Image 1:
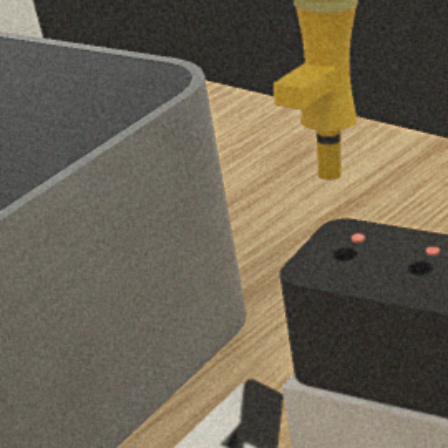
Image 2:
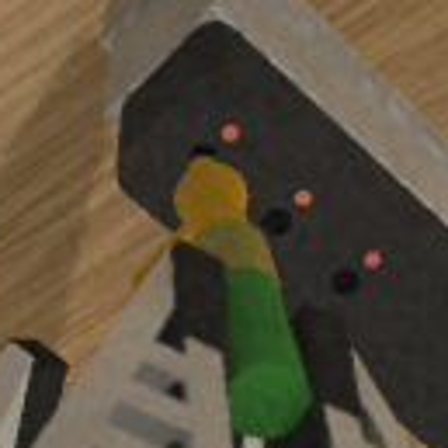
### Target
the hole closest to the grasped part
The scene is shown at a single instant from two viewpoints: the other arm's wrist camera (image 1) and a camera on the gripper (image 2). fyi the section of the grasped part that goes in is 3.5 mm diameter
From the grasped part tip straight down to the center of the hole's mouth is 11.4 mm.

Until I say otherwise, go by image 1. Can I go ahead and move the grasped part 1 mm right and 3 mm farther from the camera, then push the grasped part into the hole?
Not yet. That move goes the wrong way. Swing the grasped part's rear end 4° left and 3° closer to the camera, pivoting on its leading end. Shift the grasped part 1 mm right and 3 mm closer to the camera. Then push it straight in.
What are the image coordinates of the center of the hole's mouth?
(344, 254)
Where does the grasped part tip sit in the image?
(329, 175)
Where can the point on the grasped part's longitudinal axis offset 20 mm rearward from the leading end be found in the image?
(326, 33)
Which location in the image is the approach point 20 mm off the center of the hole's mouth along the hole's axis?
(332, 128)
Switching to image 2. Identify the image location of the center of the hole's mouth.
(203, 158)
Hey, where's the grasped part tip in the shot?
(203, 169)
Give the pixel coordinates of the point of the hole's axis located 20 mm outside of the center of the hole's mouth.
(206, 229)
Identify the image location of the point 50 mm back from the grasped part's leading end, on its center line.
(263, 387)
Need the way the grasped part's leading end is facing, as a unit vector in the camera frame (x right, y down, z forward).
[-0.12, -0.48, 0.87]
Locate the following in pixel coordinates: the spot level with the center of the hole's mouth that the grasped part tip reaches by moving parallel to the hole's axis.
(201, 131)
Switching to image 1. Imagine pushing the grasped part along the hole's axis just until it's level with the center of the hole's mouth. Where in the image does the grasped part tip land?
(336, 244)
